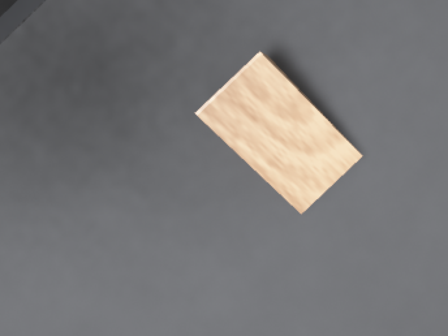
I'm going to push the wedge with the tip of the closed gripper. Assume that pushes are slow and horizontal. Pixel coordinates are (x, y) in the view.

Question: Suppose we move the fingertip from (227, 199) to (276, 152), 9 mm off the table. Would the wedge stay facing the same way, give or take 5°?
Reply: No.
